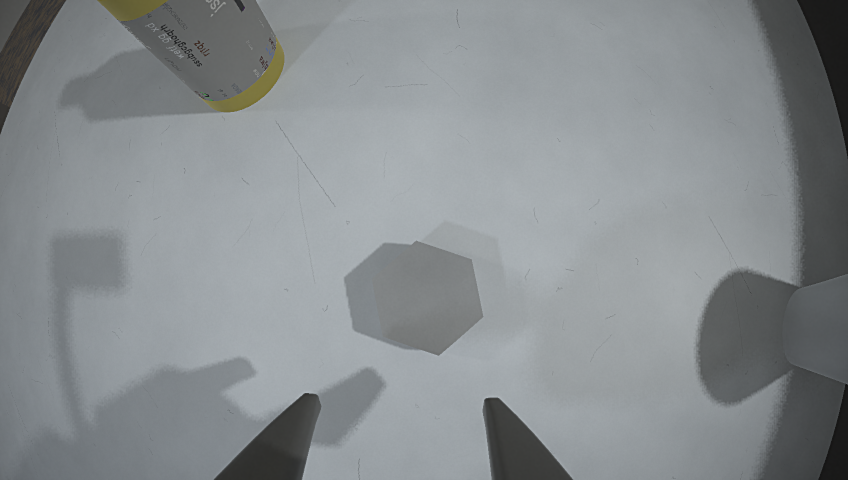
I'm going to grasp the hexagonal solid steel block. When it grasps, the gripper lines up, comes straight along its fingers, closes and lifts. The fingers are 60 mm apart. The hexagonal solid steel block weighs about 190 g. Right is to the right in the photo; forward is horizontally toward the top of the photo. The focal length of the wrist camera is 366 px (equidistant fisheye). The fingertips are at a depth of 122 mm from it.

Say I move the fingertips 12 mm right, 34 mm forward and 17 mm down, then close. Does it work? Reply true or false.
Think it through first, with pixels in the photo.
Open fingertips: (358, 309) and (506, 309)
Their height above the table: 26 mm
Way in: clear.
Between the pads: nothing. They close 11 mm short of it.
Answer: false

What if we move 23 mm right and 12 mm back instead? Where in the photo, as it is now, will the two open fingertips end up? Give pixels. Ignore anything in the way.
(380, 435) and (541, 430)

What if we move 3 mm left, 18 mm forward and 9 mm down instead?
(317, 349) and (472, 352)

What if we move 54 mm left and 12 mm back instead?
(201, 410) and (335, 431)
